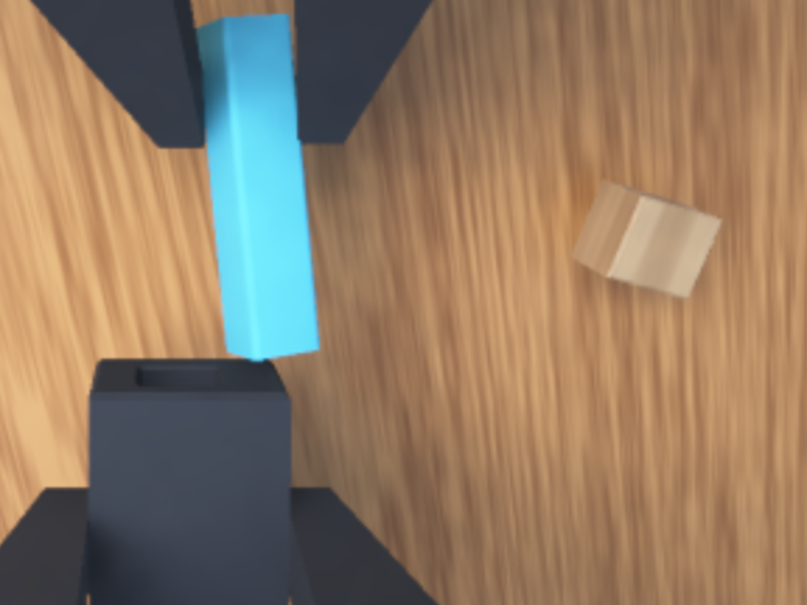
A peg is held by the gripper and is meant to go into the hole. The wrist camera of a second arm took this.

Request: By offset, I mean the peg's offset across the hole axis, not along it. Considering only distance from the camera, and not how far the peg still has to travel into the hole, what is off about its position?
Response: It is too far from the camera

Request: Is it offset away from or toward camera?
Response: Away

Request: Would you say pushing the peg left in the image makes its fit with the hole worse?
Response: No

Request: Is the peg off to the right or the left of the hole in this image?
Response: The right

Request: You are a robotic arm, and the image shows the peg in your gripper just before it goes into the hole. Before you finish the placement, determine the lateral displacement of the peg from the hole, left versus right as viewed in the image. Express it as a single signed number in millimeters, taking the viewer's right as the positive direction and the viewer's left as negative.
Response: +14.6 mm

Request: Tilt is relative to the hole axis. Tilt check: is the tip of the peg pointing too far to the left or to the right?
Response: right

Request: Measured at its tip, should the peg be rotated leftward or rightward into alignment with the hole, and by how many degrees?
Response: Leftward, 6°
